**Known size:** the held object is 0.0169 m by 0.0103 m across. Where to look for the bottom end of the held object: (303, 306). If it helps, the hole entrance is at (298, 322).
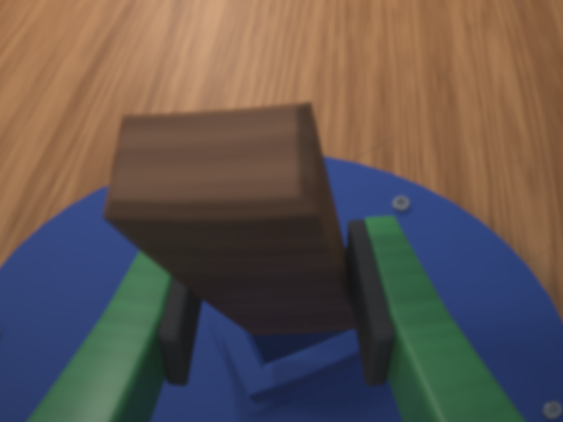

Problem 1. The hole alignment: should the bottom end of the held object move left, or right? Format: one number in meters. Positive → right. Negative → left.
-0.0010
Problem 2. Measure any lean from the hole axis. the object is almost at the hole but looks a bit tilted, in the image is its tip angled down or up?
its tip is angled up.
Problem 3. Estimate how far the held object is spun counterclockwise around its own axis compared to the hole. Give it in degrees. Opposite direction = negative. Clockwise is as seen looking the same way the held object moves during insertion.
-23.0
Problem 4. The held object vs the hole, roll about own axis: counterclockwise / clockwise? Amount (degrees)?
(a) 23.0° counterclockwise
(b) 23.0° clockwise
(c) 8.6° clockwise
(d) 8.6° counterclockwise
b
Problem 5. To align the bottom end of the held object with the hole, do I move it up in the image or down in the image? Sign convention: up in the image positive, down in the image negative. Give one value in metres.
-0.0005
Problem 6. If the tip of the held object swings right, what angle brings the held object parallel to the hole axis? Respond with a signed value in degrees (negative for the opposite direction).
-7.6
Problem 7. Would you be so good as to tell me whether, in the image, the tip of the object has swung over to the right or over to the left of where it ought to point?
It has swung 7.6° over to the right.
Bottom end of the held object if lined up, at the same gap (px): (297, 309)
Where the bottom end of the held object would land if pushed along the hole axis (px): (303, 319)
